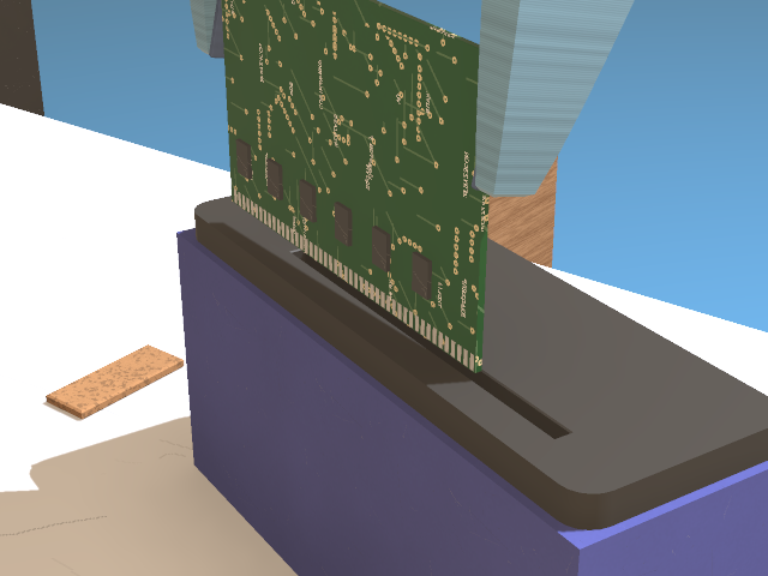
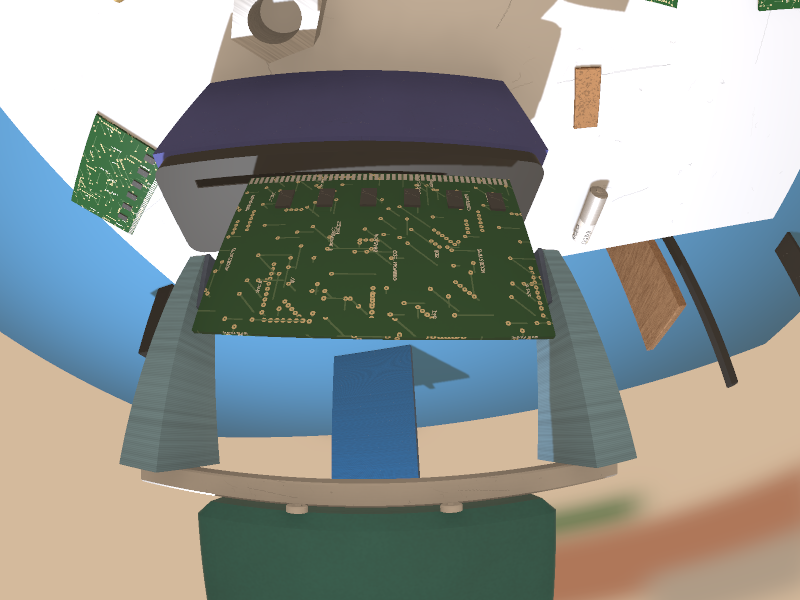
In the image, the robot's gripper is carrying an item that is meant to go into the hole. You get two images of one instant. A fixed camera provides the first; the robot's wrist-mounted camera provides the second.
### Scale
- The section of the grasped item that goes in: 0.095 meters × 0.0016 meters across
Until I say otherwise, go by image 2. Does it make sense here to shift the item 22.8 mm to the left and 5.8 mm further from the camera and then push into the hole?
Not yet. Tilt the item's rear end 3° to the right, pivoting on its leading end. Roll it 2° clockwise, as seen from its rear end. Then make that move, and guide it straight in.
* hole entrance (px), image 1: [413, 330]
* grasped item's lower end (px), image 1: [342, 277]
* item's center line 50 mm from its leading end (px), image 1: [340, 56]
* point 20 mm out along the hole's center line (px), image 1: [413, 242]
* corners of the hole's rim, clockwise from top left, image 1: [292, 252], [305, 248], [569, 430], [553, 436]
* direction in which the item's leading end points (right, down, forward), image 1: [0.00, 0.88, 0.48]
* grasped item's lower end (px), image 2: [378, 174]
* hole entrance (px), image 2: [314, 175]
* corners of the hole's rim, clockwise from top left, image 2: [196, 180], [445, 173], [443, 181], [199, 187]
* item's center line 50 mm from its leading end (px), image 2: [370, 289]
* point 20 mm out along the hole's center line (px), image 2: [307, 212]
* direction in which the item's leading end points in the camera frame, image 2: [0.00, -0.83, 0.56]
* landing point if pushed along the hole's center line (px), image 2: [378, 168]
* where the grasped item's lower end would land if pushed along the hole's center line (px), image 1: [342, 292]
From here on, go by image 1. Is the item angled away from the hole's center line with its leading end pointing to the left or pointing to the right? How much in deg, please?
0°
